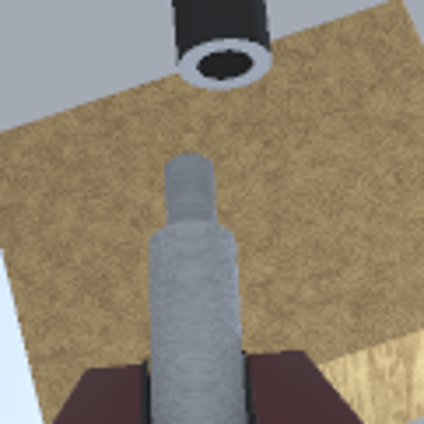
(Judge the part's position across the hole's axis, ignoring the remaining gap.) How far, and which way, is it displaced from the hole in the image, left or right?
4.8 mm left
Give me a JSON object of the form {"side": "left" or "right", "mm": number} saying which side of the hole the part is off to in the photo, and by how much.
{"side": "left", "mm": 4.8}
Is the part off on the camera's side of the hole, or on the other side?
the other side
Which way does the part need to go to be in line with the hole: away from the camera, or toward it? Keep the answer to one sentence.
It needs to go toward the camera.
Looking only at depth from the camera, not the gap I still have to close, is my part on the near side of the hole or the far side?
It's on the far side.
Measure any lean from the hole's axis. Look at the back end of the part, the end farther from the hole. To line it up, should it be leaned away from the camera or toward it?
Away
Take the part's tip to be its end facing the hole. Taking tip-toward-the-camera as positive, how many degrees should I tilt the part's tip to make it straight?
11 degrees
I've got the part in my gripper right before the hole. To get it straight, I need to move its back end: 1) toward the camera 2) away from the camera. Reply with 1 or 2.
2
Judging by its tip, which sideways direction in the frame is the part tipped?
Right
